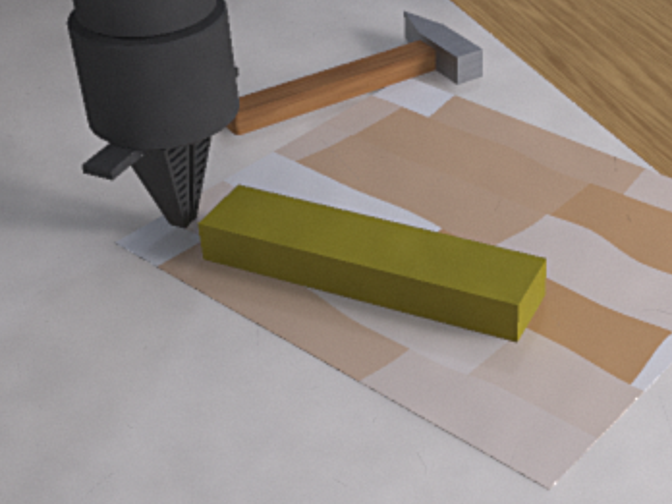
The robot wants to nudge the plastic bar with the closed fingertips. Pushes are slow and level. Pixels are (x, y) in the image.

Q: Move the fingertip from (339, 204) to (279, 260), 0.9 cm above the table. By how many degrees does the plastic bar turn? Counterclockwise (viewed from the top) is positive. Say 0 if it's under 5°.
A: 26
